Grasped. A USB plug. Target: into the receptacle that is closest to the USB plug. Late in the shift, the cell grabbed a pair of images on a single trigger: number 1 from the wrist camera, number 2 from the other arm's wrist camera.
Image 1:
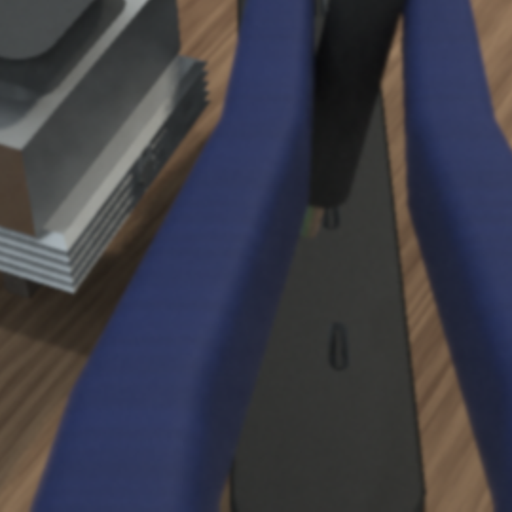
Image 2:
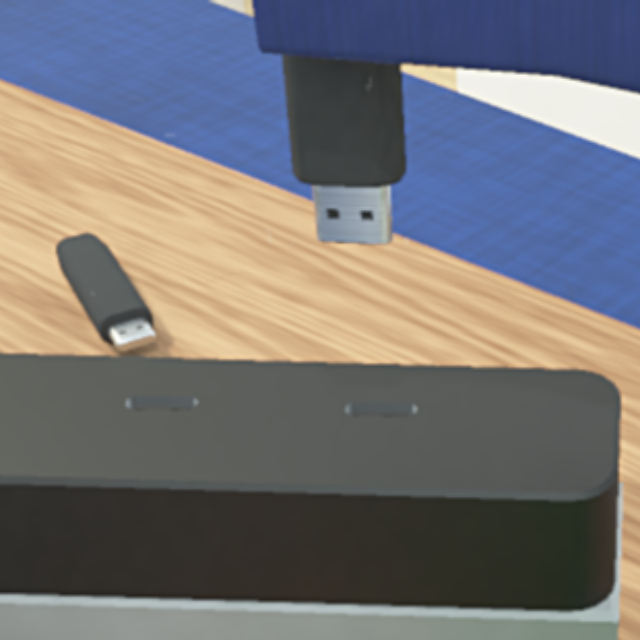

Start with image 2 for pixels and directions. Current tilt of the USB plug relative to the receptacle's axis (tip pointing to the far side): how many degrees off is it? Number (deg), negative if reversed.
-12
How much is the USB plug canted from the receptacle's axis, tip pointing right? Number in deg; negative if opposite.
-3
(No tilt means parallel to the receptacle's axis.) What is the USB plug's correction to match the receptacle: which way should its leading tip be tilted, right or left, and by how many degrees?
Right, 3 degrees
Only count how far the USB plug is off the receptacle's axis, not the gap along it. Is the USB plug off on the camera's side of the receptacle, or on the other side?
the camera's side
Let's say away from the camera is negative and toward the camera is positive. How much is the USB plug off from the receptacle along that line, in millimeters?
+3.8 mm
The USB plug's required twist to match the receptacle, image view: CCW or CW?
CCW
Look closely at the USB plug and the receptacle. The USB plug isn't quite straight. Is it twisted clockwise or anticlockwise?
clockwise
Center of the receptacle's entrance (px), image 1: (338, 345)
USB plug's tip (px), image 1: (308, 216)
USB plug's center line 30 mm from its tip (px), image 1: (356, 39)
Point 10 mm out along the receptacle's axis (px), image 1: (338, 297)
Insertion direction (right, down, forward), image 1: [0.00, 0.82, 0.57]
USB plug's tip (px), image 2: (355, 240)
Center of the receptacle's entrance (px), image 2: (380, 409)
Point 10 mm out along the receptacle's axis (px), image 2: (373, 341)
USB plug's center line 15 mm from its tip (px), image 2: (345, 100)
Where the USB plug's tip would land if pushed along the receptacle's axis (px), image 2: (377, 428)
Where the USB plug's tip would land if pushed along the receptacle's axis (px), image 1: (311, 347)
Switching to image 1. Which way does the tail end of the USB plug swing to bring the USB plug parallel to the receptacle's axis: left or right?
Left
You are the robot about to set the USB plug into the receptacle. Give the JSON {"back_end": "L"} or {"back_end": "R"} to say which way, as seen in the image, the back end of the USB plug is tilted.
{"back_end": "R"}
